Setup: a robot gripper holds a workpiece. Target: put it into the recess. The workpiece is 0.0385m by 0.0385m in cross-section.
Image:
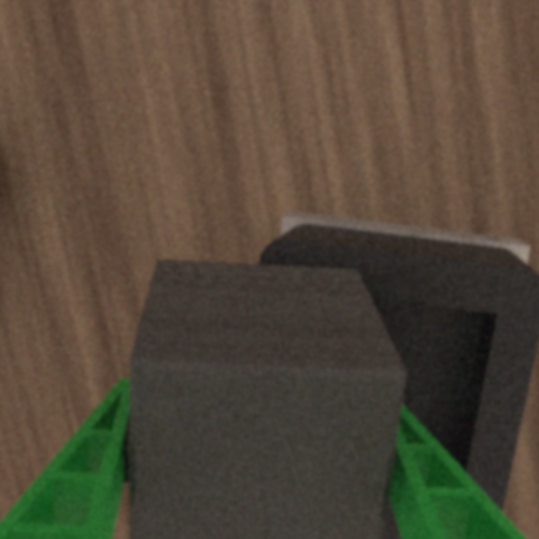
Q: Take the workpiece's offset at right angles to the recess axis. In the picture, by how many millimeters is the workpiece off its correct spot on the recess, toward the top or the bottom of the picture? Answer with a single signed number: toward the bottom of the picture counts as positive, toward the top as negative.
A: -8 mm
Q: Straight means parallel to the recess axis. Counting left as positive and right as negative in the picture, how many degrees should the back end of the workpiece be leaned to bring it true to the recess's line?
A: 10.5°
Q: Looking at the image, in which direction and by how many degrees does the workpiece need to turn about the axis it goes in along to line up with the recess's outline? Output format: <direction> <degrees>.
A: clockwise 2.4
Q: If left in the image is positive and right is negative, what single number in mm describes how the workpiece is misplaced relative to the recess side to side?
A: +27 mm
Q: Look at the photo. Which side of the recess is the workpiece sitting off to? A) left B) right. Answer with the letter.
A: A
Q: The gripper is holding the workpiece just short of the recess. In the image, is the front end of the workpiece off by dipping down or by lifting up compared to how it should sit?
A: up
